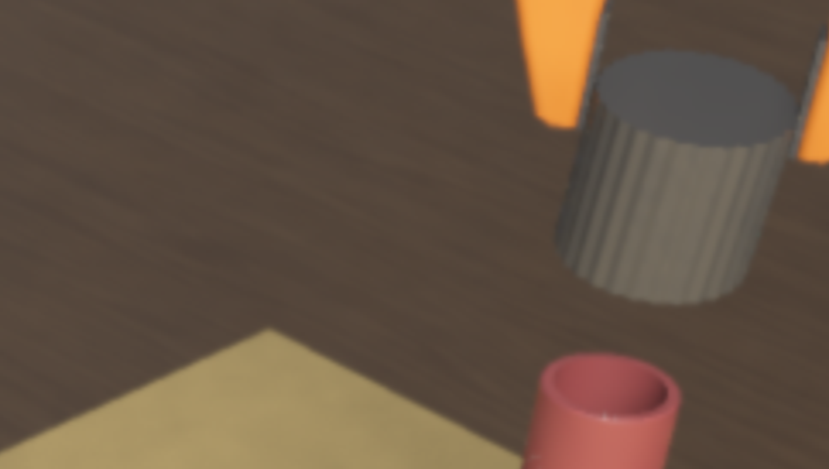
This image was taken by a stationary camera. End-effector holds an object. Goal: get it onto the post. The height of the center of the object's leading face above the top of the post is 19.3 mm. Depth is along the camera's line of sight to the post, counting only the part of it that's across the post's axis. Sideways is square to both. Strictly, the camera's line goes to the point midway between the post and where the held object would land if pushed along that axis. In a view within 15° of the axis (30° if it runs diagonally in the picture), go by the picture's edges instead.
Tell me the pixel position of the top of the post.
(610, 385)

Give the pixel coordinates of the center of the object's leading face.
(649, 251)

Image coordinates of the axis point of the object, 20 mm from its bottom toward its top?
(687, 128)

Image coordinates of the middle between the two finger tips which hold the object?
(685, 136)

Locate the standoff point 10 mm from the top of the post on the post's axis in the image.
(624, 325)

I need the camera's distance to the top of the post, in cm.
39.8 cm

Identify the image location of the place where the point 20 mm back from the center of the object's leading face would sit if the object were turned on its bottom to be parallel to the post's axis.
(680, 122)

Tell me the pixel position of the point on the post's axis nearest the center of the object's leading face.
(638, 267)

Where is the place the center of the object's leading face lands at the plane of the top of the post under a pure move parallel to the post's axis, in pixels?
(620, 369)

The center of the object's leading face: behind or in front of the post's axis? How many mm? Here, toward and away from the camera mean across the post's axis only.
behind, 5.3 mm

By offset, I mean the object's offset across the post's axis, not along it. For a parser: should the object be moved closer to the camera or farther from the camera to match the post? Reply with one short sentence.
It should be moved closer to the camera.

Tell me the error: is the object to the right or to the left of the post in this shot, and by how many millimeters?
To the right, 0.9 millimeters

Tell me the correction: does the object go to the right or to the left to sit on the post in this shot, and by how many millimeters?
To the left, 0.9 millimeters

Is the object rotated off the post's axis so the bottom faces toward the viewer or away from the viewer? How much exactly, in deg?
away, 4°

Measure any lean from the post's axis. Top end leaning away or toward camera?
toward

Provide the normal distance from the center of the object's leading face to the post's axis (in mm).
5.3 mm
